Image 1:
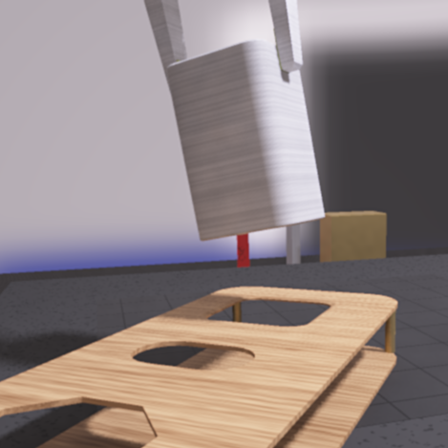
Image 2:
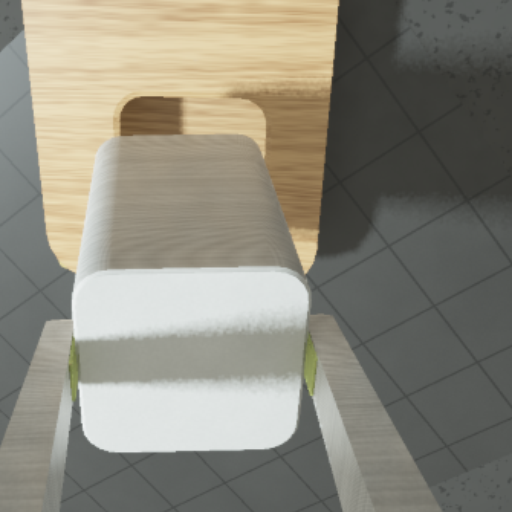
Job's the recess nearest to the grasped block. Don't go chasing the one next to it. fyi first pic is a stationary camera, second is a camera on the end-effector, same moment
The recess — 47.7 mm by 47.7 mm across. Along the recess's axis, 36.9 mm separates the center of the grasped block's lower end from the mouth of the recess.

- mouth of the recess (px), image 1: [270, 309]
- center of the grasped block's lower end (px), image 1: [264, 229]
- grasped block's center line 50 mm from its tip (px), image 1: [243, 115]
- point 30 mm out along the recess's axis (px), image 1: [269, 244]
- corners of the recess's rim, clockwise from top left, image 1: [199, 317], [246, 295], [335, 301], [301, 327]
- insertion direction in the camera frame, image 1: [0.01, 0.98, 0.20]
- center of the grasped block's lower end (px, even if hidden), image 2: [178, 210]
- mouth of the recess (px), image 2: [191, 168]
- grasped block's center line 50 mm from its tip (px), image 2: [186, 305]
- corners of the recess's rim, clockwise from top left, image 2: [117, 96], [267, 100], [260, 237], [124, 229]
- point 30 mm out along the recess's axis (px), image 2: [177, 206]
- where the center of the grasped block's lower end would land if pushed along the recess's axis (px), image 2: [195, 163]
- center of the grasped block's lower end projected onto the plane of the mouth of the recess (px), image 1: [266, 310]
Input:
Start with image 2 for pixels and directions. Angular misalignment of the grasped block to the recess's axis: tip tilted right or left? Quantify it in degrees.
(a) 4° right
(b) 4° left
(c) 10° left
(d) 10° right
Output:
c
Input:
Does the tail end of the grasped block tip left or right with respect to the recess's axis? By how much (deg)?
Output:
right, 10°
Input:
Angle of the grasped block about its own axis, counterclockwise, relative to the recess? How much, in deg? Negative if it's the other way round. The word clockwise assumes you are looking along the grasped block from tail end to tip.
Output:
-1
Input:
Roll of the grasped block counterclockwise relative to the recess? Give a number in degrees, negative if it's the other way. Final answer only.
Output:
-1
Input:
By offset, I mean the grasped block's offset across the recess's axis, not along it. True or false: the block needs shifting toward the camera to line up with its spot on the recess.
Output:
False
